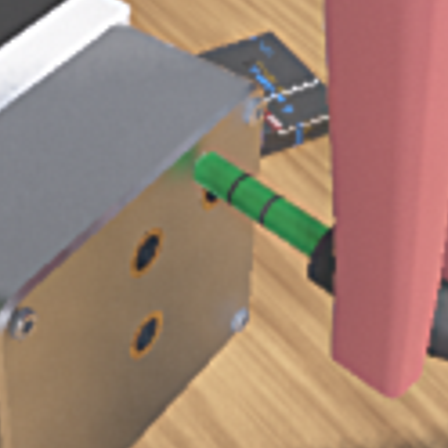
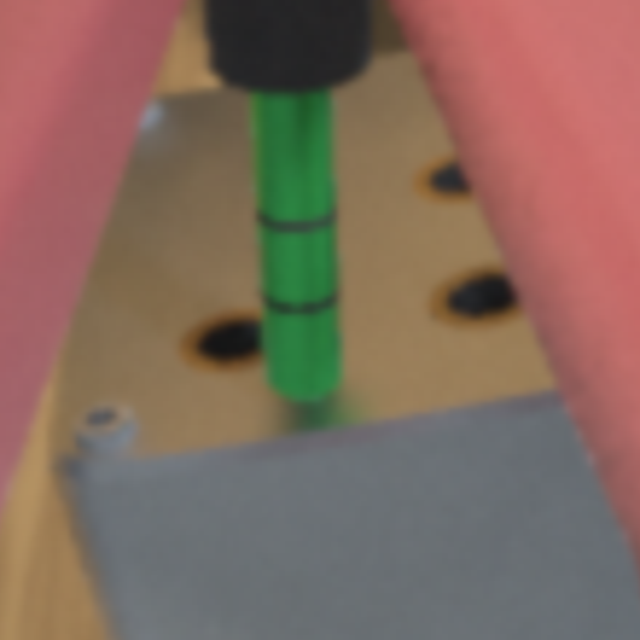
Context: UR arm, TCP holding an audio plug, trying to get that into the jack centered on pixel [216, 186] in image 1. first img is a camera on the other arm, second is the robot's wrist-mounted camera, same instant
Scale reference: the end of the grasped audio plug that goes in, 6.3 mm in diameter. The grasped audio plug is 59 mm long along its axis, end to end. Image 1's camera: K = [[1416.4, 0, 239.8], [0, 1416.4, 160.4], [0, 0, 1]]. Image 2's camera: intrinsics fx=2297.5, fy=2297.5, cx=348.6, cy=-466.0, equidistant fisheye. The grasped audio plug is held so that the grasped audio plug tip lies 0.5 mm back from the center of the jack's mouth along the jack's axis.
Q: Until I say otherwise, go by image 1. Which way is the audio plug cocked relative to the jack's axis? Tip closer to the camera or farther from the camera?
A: Farther
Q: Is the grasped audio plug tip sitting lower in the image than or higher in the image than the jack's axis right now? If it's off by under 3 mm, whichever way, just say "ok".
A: ok
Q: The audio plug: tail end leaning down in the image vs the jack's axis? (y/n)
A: Yes
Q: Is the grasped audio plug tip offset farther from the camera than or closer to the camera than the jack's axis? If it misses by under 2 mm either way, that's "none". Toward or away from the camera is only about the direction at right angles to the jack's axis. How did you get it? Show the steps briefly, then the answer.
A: Image 1: tip at (202, 164), jack at (216, 186)
Image 2: tip at (304, 386), jack at (235, 340)
Let g be the gap along the axis, d the offset away from image 1's camera, and s the offset downward in image 1
s ≈ -2.3 mm
In image 1 it looks -4.0 mm out along the axis: 0.92 g + 0.4 d = -4.0
In image 2 it looks 4.5 mm across the axis (right is positive): -0.58 d + 0.82 s = 4.5
Solving: g = 0.4 mm, d = -11.0 mm
=> Closer
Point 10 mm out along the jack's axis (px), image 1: (261, 208)
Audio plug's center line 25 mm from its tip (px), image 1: (308, 235)
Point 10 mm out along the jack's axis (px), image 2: (211, 242)
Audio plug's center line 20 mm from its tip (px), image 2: (294, 174)
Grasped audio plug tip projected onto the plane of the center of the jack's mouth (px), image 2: (305, 391)
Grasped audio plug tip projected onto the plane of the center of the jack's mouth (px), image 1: (199, 163)
